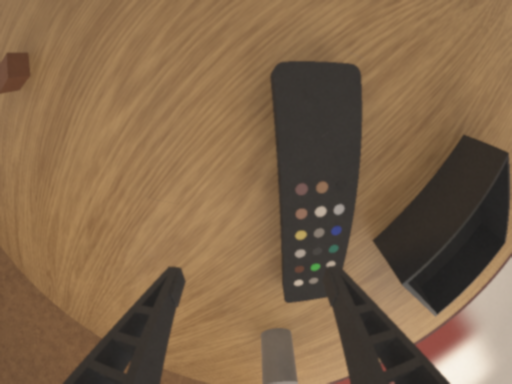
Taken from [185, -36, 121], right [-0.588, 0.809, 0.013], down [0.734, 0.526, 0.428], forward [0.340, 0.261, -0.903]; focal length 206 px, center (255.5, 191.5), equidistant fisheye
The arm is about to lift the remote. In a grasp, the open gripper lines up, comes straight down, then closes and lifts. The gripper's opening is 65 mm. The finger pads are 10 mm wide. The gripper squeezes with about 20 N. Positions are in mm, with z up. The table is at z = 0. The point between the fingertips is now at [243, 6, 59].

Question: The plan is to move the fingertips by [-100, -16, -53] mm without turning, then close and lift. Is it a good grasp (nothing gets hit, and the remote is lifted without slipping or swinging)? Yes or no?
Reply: No

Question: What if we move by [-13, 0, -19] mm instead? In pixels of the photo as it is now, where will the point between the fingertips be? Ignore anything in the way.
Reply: [269, 233]

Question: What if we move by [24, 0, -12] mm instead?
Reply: [228, 284]
